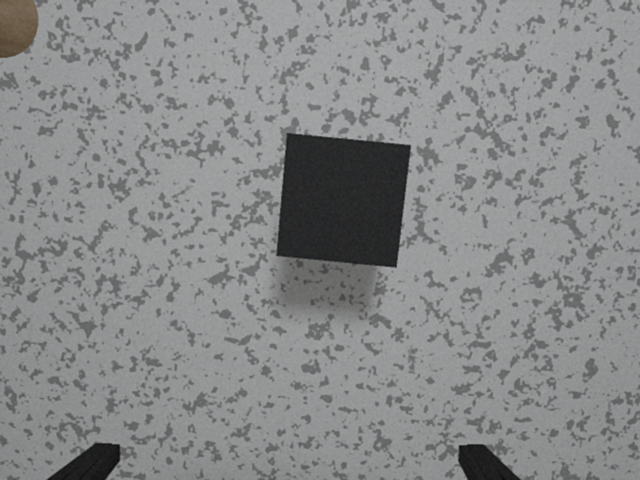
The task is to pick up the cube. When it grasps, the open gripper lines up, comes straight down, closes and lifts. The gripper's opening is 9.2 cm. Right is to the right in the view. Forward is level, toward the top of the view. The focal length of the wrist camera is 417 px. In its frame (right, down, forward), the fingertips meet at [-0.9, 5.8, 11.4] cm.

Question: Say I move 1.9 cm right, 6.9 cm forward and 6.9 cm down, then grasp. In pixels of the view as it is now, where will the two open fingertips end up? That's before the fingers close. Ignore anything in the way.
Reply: [238, 197] and [457, 196]

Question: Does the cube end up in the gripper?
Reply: No
